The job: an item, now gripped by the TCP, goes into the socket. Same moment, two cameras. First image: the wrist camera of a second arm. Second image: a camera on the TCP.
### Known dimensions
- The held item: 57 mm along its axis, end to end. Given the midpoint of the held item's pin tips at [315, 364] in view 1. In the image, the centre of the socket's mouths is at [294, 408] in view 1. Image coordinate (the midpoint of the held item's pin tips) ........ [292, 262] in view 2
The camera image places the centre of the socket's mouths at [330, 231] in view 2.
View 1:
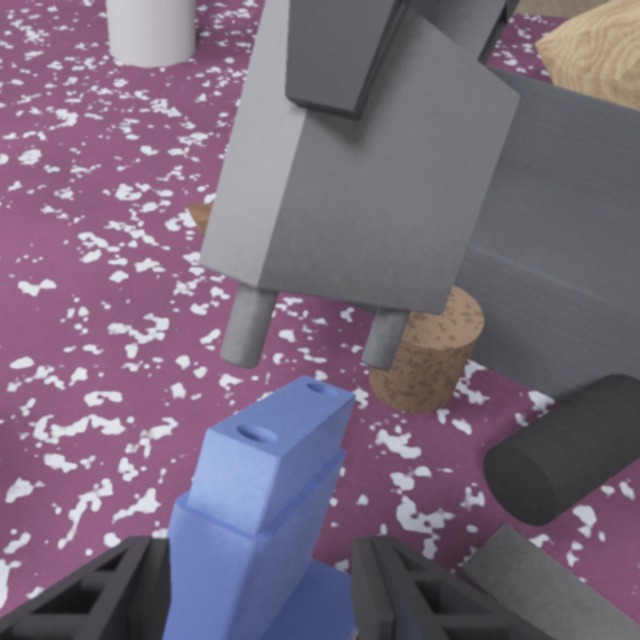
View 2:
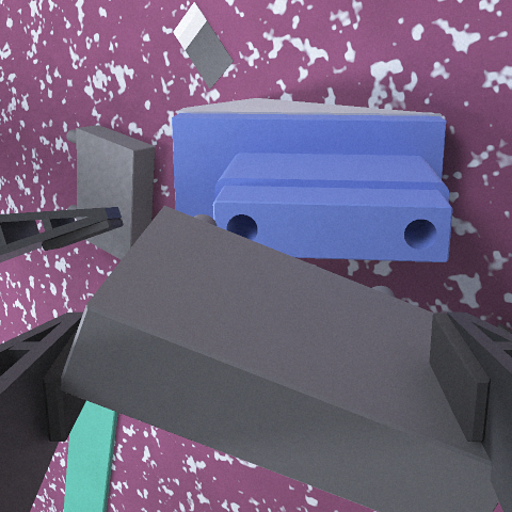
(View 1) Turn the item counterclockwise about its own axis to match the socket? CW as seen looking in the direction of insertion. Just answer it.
yes
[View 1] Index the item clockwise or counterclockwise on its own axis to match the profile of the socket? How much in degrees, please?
counterclockwise, 22 degrees
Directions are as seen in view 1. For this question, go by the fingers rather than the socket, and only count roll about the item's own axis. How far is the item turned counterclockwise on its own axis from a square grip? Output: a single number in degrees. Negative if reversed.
-22
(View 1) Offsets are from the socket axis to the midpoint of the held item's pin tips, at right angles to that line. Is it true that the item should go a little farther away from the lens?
Yes
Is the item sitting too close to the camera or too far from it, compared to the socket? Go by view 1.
Too close
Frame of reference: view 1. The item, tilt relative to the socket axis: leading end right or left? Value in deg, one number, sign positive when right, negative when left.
0
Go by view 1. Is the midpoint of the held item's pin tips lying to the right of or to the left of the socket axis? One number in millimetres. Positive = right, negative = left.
1.3
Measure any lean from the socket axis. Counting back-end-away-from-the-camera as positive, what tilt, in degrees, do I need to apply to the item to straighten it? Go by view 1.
-2 degrees
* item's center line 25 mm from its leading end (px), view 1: [357, 230]
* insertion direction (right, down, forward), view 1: [-0.27, 0.92, 0.29]
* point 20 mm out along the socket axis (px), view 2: [331, 264]
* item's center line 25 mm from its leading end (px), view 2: [290, 315]
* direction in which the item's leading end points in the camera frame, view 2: [0.05, -0.26, 0.96]
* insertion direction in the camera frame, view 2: [0.09, -0.26, 0.96]
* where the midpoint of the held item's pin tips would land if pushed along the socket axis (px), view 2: [294, 244]
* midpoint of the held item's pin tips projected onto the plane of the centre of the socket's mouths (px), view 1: [296, 424]
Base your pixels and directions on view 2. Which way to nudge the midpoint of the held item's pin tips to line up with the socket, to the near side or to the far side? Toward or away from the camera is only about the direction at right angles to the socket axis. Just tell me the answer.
near side
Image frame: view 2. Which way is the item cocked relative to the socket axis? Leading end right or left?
left
